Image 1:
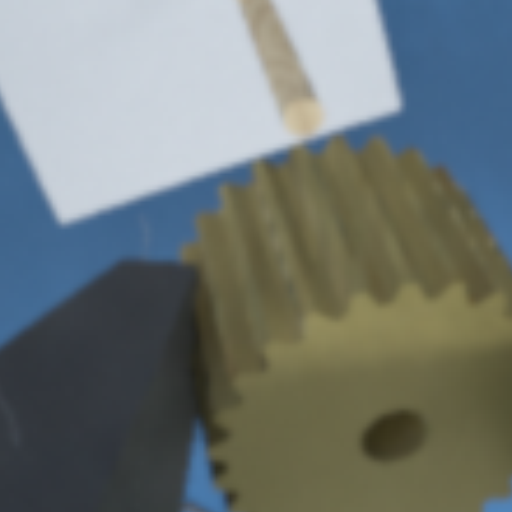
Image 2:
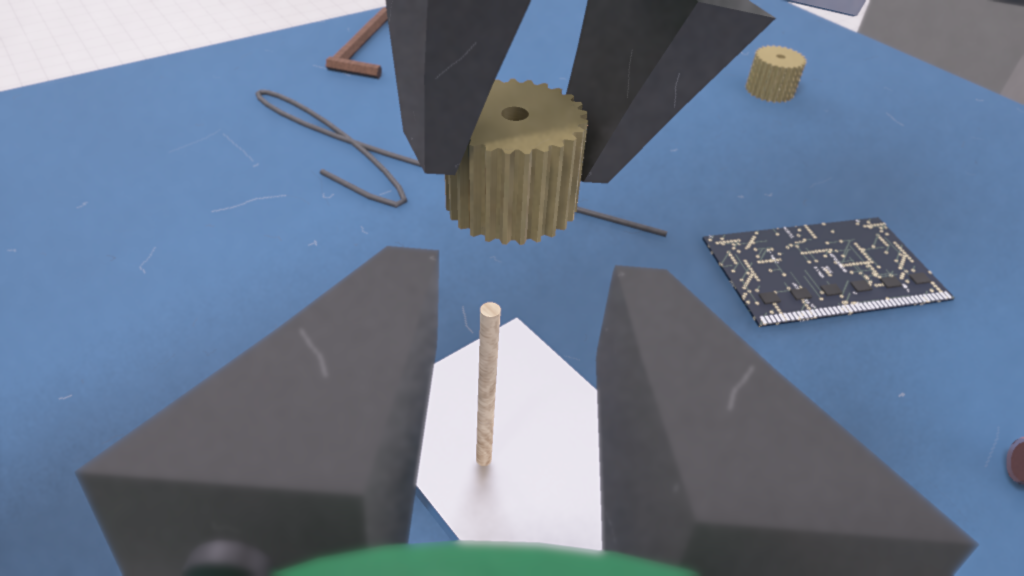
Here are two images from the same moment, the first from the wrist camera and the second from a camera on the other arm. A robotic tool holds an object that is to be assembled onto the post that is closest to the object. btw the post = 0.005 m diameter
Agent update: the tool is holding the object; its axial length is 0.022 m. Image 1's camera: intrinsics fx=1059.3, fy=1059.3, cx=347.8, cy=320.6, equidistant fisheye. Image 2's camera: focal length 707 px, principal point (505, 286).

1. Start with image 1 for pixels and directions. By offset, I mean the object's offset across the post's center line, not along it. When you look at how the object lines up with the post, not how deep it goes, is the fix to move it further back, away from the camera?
Yes

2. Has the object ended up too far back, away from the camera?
No

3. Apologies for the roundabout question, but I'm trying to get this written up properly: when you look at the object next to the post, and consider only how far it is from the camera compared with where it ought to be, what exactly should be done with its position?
Move it farther from the camera

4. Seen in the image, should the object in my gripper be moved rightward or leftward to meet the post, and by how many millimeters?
Rightward, 3.1 mm
